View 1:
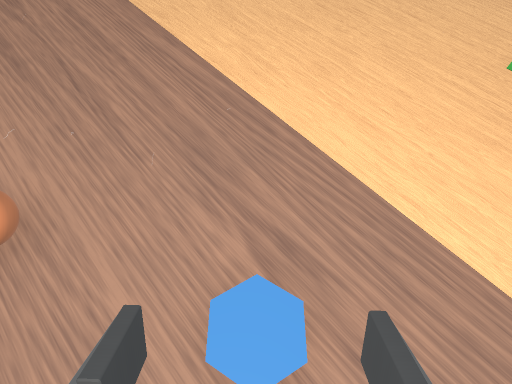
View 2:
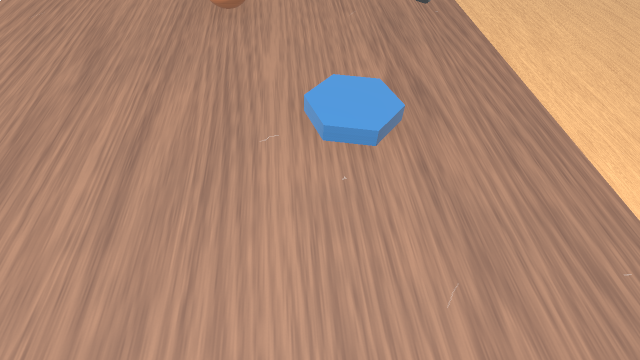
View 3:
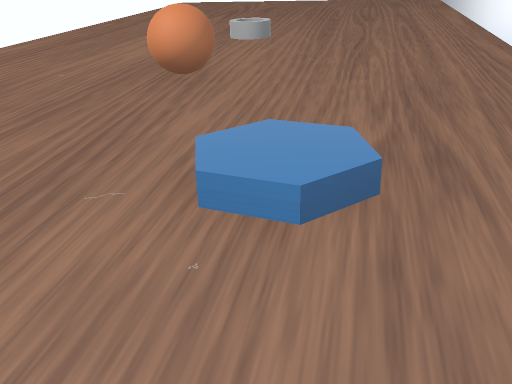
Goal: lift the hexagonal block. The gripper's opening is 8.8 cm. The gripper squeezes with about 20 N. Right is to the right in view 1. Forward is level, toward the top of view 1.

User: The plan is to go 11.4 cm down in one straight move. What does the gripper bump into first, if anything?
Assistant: The table
